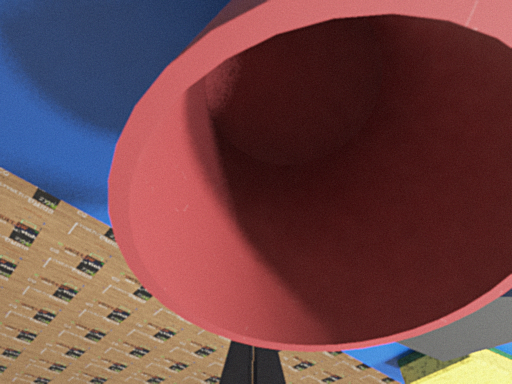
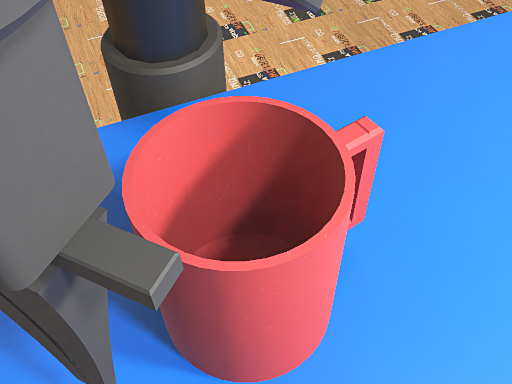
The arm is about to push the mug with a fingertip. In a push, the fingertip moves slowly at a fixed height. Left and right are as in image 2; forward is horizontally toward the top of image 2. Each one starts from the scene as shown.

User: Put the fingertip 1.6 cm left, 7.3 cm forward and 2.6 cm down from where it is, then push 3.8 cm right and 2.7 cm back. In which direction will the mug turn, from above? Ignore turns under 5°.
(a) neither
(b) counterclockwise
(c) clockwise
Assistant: b

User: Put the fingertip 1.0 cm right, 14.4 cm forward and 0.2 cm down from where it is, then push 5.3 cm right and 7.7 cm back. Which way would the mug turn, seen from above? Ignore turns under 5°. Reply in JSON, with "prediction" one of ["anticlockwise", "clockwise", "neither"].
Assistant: {"prediction": "clockwise"}

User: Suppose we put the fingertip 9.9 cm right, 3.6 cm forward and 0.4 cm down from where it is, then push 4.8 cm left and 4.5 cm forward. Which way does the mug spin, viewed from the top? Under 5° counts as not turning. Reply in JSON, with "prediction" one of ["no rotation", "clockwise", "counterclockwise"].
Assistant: {"prediction": "counterclockwise"}
